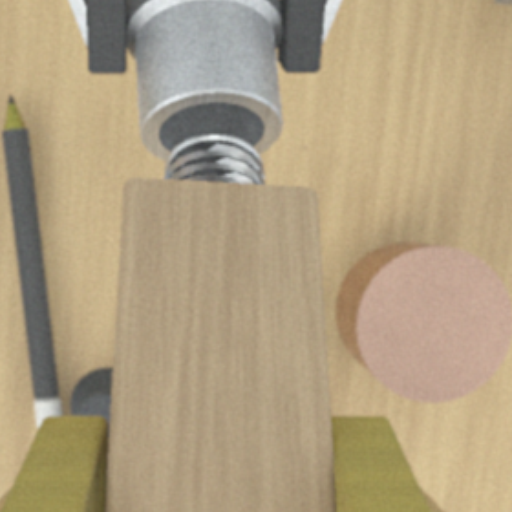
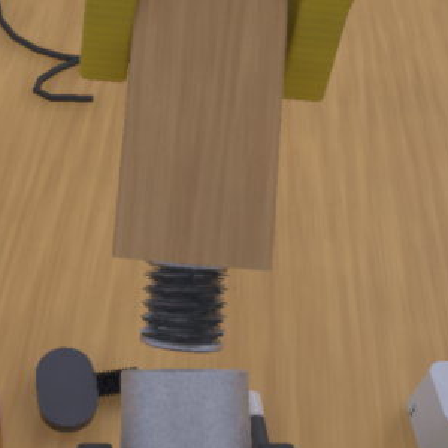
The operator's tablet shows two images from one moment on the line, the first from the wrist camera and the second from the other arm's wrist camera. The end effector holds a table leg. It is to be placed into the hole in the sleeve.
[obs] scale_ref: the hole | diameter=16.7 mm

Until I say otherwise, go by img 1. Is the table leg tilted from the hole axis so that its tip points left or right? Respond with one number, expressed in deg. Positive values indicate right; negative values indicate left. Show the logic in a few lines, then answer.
Tip at [214, 166]
50 mm back along its center line: [214, 450]
If it were straight, that would be at [238, 475]
The difference has a component of 21.7 px left
At about 7.28 px/mm, that's 21.7 / 7.28 = 3.0 mm
Its rear end leans asin(3.0 / 50) = 3° that way, so its tip points right
Final answer: 3
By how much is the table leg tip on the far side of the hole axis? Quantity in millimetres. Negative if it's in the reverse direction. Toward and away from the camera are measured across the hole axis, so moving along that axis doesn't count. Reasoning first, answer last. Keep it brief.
Img 1: tip at [214, 166], hole at [211, 133]
Img 2: tip at [181, 345], hole at [184, 370]
Let g be the gap along the axis, d the offset away from img 1's camera, and s the offset to the right in img 1
s ≈ 0.0 mm
In img 1 it looks 5.1 mm out along the axis: 0.85 g + 0.53 d = 5.1
In img 2 it looks 4.4 mm out along the axis: 1.0 g - 0.02 d = 4.4
Solving: g = 4.4 mm, d = 2.5 mm
Final answer: 2.5
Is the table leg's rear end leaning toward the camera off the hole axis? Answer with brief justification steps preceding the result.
If it were straight, the table leg would be seen about 60° from end-on
It's seen about 48° from end-on
Its rear end leans 60 - 48 = 12° toward the camera, so its tip points away from the camera
Final answer: Yes
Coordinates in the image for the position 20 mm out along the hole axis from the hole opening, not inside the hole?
[220, 248]
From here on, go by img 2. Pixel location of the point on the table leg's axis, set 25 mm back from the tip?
[191, 208]
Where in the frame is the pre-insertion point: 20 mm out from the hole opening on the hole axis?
[182, 257]
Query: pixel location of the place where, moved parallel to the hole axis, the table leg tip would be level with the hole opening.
[181, 370]
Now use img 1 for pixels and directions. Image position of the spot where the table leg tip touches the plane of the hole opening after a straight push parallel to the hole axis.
[212, 141]
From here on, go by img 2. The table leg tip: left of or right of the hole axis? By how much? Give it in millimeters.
0.5 mm left
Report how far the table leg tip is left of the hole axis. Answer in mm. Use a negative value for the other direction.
0.5
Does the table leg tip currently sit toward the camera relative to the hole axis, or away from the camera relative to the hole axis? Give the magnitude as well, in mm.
2.6 mm away
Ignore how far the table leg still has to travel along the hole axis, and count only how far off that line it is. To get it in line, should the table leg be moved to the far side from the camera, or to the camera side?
To the camera side, 2.6 mm.
